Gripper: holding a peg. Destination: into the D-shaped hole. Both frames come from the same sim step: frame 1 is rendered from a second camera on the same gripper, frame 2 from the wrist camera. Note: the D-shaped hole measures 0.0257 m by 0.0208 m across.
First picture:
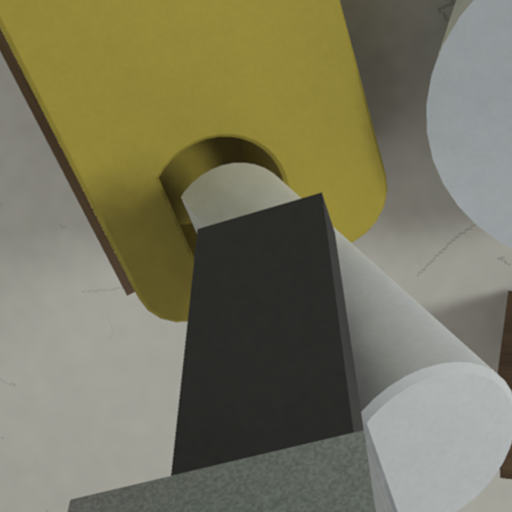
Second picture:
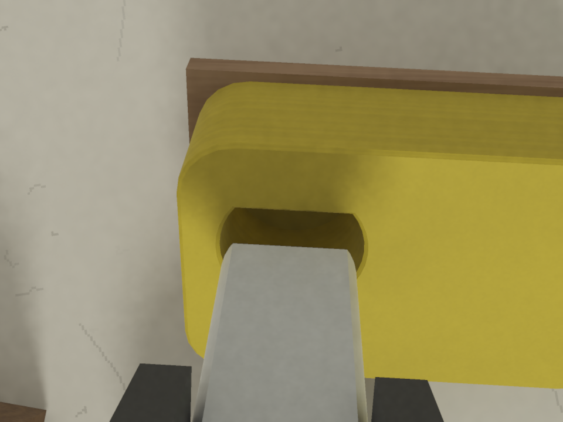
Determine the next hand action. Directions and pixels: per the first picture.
It's lined up and straight, so guide it straight in.
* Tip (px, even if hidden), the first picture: (232, 224)
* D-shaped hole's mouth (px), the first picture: (220, 207)
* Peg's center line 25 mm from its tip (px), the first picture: (285, 286)
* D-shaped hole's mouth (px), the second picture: (291, 250)
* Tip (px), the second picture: (288, 274)
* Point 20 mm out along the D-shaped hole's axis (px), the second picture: (287, 330)
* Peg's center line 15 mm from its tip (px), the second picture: (284, 338)
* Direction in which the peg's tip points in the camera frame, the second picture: [0.04, -0.56, 0.83]
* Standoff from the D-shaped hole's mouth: 7.0 mm
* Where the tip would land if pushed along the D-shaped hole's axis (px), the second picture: (289, 248)
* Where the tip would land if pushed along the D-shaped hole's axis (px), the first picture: (219, 209)
